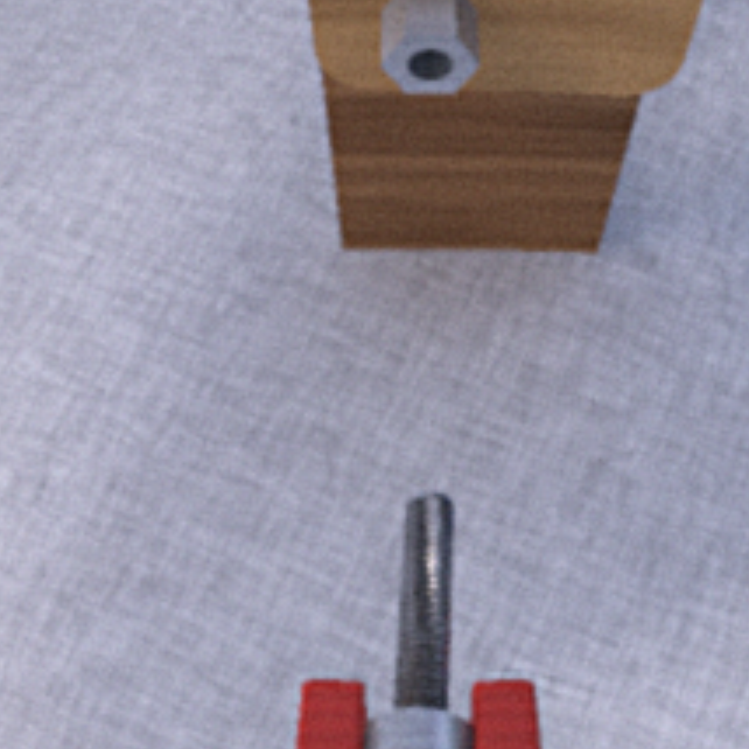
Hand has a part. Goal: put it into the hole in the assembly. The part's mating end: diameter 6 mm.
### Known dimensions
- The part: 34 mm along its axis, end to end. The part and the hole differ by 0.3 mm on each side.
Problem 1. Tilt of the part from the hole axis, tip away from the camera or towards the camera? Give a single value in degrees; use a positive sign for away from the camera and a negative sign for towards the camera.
17
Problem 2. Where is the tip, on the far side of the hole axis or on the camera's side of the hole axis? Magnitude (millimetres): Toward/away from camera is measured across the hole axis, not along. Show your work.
Tip at (430, 504), hole at (430, 65)
Gap along the axis ≈ 63.7 mm
Pushed straight in, it lands at (428, 98)
Its miss has a component of 33.2 px away from the camera
Scale that way ≈ 4.61 px/mm
Offset = 33.2 / 4.61 = 7.2 mm
Answer: 7.2 mm to the far side
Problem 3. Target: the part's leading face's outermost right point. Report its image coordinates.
(454, 505)
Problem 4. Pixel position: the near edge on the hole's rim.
(430, 49)
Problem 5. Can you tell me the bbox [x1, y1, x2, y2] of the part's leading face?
[406, 490, 454, 519]
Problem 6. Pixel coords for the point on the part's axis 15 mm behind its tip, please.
(425, 614)
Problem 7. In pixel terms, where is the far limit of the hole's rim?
(430, 80)
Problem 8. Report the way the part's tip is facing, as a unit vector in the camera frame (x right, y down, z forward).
[0.04, -0.86, 0.50]
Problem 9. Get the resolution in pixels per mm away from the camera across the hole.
4.8
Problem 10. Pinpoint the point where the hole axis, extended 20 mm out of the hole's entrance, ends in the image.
(431, 172)
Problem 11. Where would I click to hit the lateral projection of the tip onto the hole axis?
(433, 483)
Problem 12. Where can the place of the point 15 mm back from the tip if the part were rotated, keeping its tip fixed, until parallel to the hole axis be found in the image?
(430, 628)
